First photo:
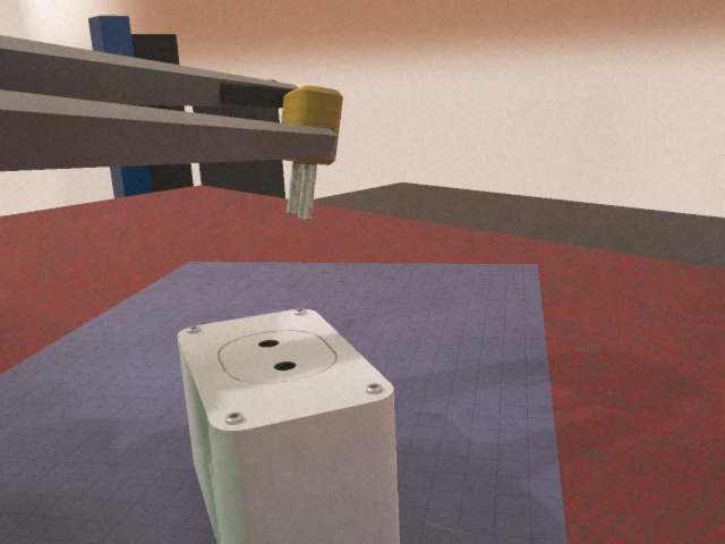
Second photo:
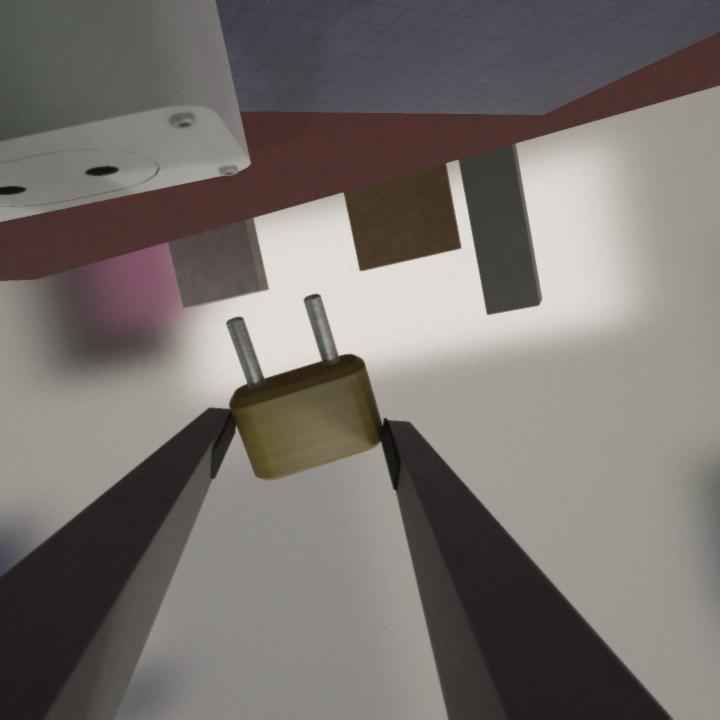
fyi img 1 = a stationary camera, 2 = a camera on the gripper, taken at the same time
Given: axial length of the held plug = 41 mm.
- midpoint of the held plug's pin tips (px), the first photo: (298, 216)
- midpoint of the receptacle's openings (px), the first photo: (276, 354)
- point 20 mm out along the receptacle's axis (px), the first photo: (270, 288)
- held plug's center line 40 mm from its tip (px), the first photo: (312, 93)
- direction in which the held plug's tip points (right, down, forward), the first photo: [-0.13, 0.98, 0.13]
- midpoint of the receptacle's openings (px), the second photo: (55, 180)
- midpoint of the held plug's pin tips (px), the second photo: (272, 307)
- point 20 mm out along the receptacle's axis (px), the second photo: (80, 280)
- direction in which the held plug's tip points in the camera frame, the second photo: [-0.26, -0.91, -0.31]
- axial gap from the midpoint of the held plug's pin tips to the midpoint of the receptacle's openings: 33 mm
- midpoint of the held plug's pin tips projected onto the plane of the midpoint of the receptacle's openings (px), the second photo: (242, 168)
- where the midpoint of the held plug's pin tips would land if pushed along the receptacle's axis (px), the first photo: (305, 310)
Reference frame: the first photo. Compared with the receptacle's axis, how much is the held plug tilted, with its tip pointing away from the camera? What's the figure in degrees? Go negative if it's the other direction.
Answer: -7
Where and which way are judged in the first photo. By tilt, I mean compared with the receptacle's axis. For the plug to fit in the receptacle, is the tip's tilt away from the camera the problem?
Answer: No
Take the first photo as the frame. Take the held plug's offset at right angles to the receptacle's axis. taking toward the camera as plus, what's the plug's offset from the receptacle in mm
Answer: -38 mm
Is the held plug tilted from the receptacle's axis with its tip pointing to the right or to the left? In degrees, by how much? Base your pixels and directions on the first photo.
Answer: left, 11°
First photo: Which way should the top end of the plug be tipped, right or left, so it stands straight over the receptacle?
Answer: It should be tipped left.
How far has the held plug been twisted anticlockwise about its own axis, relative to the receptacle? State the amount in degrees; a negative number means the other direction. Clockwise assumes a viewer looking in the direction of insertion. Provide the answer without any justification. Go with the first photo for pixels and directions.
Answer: -5
